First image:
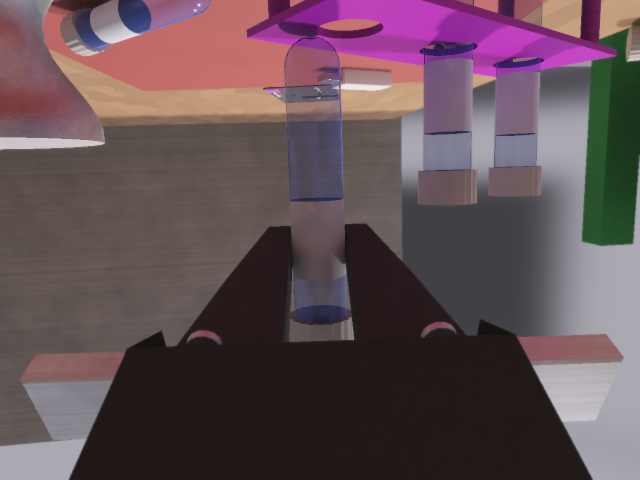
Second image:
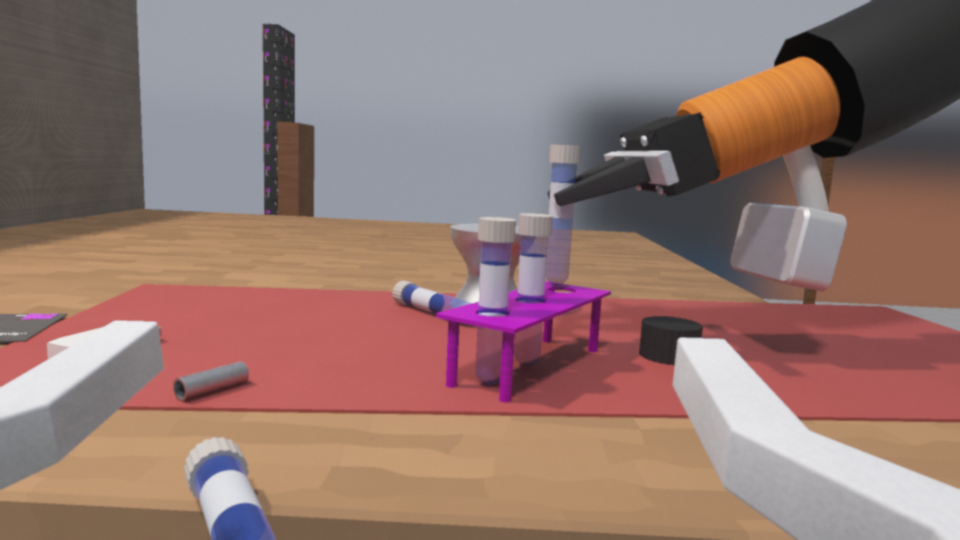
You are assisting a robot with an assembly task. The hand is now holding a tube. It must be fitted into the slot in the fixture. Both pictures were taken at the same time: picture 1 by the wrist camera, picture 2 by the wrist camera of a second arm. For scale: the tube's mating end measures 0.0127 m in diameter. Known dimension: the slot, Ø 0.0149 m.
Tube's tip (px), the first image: [311, 37]
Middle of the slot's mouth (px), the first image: [349, 29]
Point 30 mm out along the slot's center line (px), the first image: [352, 167]
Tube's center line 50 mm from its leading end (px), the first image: [318, 257]
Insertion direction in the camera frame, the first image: [-0.03, -0.99, -0.16]
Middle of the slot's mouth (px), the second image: [562, 289]
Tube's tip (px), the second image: [556, 284]
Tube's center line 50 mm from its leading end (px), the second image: [562, 190]
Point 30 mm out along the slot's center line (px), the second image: [566, 232]
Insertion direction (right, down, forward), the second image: [-0.05, 0.98, 0.17]
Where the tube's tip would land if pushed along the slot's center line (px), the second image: [556, 286]
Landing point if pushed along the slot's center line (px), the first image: [310, 32]

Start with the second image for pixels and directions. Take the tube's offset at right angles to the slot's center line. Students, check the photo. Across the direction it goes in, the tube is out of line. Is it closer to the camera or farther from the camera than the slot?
Farther

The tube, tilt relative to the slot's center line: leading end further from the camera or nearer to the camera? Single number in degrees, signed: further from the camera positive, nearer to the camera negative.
0

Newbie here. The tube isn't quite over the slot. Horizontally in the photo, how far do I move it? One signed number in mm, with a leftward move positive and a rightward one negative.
-3.3 mm

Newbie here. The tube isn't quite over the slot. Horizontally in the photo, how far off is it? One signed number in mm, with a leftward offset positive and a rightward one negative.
+3.3 mm

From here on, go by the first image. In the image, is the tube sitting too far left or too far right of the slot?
Left

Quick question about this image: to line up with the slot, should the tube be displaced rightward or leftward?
It should be displaced rightward.
